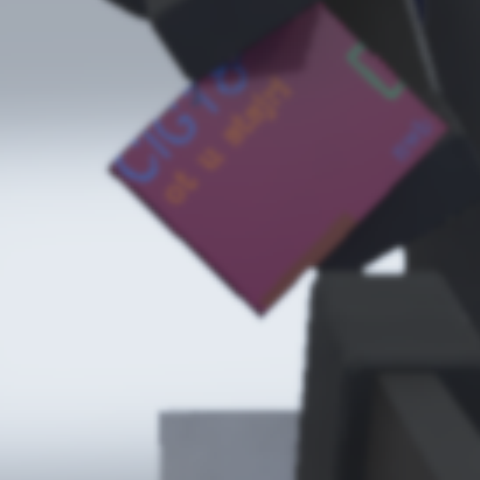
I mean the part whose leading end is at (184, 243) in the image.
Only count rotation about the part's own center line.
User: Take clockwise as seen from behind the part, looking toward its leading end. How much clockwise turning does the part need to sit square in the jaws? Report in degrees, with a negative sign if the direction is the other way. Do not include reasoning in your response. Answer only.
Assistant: -26
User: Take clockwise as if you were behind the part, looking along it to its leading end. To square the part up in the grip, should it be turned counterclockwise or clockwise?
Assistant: Counterclockwise
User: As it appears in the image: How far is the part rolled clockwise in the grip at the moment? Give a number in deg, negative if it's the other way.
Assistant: -26
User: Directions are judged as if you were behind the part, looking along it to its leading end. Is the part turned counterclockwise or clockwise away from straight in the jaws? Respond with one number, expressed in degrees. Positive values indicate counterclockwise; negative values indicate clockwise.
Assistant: -26
